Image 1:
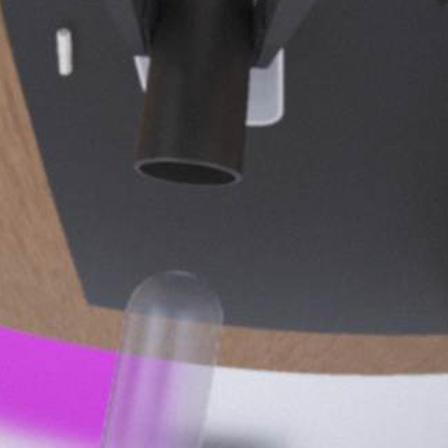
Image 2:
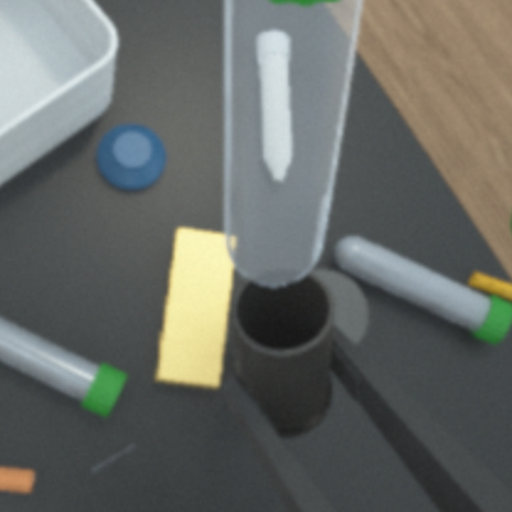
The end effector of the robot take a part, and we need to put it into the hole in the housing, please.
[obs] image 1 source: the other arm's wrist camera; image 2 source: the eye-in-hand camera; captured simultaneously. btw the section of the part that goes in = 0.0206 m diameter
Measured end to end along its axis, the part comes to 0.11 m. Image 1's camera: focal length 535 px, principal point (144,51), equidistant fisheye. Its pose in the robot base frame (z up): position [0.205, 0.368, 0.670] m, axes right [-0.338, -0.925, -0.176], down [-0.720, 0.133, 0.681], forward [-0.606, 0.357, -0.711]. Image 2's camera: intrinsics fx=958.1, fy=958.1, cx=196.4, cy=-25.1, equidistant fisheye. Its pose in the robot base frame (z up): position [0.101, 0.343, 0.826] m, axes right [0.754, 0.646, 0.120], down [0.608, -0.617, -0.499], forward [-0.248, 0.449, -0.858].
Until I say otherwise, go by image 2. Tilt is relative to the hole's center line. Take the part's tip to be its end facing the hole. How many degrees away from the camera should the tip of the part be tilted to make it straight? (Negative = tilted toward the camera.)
-3°
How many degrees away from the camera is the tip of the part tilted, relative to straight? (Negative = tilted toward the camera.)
3°
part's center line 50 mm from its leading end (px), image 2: (283,128)
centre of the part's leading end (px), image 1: (181,272)
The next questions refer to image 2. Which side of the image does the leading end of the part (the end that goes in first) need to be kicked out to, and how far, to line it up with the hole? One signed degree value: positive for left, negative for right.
-3°
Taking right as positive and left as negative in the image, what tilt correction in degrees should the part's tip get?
3°
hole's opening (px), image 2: (282,308)
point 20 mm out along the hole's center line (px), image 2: (282,267)
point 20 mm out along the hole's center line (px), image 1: (175,262)
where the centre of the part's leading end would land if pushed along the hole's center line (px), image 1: (193,177)
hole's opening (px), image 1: (187,174)
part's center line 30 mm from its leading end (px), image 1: (158,404)
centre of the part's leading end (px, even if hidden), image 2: (271,260)
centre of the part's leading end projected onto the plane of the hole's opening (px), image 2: (273,306)
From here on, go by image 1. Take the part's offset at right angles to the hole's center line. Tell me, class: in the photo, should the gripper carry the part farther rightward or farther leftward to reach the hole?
It should carry it farther leftward.
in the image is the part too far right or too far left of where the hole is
too far right
